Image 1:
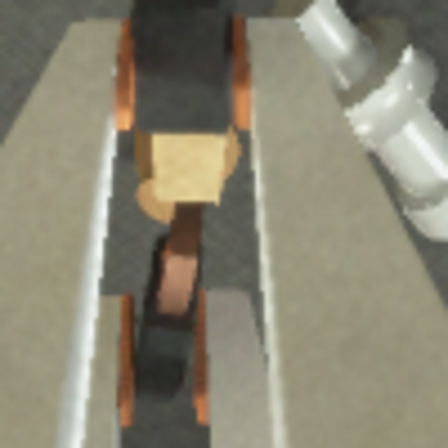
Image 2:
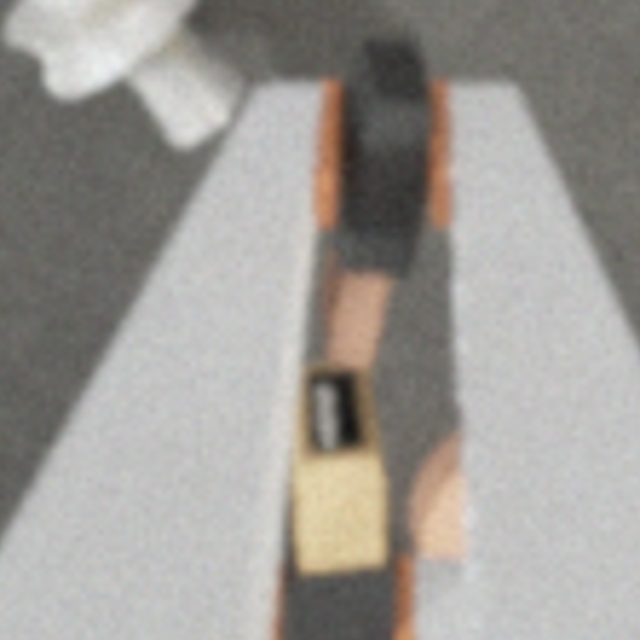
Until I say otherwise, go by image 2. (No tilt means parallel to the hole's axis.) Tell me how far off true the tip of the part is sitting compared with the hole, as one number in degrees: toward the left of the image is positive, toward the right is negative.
11°
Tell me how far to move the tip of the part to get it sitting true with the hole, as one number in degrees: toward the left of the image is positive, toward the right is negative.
-11°
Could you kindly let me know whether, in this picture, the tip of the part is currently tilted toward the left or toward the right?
The tip is tilted toward the left.
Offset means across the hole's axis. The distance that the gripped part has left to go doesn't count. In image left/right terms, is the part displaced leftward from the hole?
No
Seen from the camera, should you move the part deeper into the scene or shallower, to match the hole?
Deeper
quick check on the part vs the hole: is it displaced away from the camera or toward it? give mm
toward the camera, 2 mm
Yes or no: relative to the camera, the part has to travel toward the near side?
No
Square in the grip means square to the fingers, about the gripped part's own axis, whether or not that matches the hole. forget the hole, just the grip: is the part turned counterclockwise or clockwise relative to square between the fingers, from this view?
counterclockwise
